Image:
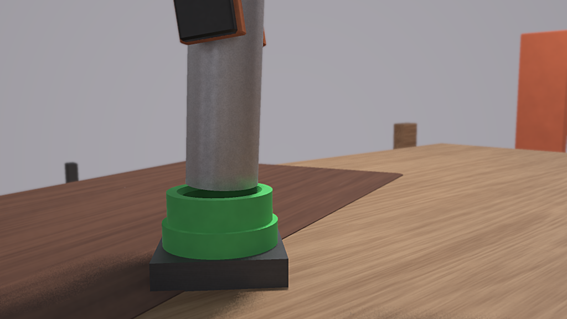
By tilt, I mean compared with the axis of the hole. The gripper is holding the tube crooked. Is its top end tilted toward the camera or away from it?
toward
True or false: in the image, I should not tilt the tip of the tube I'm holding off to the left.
True
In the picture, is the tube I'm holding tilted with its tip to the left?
Yes
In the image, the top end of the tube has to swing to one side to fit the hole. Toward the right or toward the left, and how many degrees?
Toward the left, 2°
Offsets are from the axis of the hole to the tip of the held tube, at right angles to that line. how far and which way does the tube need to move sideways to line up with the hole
0.9 mm left
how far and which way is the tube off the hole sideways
0.9 mm right
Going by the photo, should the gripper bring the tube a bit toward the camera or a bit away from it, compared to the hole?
A bit toward the camera, 4.3 mm.
